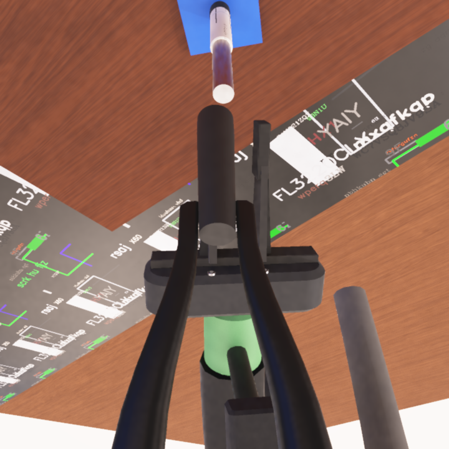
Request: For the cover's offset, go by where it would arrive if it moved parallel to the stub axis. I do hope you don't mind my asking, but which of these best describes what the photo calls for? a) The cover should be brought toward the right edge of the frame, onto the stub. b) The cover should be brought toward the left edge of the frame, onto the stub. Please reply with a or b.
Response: a
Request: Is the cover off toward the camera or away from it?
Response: toward
